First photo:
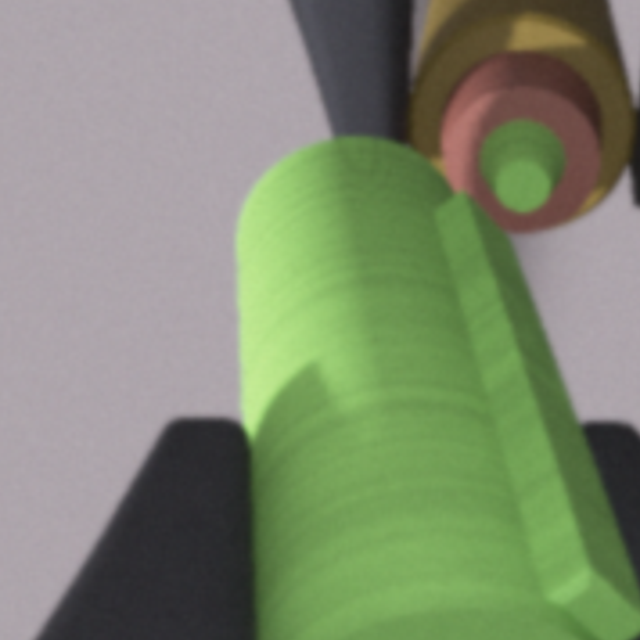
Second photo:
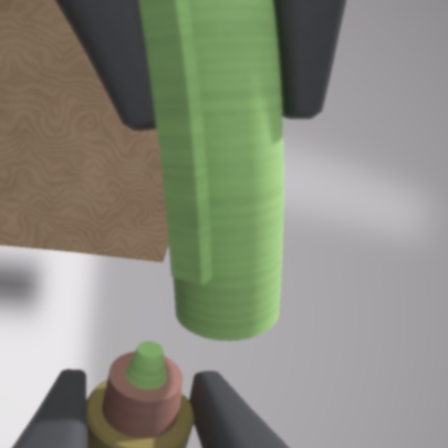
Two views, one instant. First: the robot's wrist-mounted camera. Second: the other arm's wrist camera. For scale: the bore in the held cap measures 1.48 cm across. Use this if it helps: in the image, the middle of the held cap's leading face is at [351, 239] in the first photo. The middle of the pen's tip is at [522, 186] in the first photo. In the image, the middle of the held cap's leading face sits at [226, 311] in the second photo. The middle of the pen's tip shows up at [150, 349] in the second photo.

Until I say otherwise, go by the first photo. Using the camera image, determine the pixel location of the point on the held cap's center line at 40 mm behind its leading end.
[415, 604]
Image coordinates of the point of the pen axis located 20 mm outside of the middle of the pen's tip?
[523, 299]
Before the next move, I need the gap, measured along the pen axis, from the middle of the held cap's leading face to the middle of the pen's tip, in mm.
5.3 mm
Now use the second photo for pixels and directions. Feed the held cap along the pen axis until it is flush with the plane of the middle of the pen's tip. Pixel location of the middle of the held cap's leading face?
[220, 337]
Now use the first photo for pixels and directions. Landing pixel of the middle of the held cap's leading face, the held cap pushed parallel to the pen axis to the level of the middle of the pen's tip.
[358, 212]
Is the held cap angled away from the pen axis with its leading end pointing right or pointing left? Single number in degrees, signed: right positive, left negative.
-11
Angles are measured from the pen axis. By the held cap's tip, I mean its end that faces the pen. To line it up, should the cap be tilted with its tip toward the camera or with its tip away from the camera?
Tilt it 4° with its tip away from the camera.
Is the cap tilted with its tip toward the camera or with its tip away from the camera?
It's tilted 4° with its tip toward the camera.
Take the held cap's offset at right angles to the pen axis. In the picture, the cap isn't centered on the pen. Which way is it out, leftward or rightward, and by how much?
Leftward, 12.1 mm
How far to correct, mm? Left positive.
-12.1 mm
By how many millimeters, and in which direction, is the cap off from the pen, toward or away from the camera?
3.8 mm away from the camera
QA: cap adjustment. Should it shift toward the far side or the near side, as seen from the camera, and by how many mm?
Near side, 3.8 mm
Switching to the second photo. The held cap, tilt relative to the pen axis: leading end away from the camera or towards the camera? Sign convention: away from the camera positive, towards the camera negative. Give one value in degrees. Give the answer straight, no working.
-1
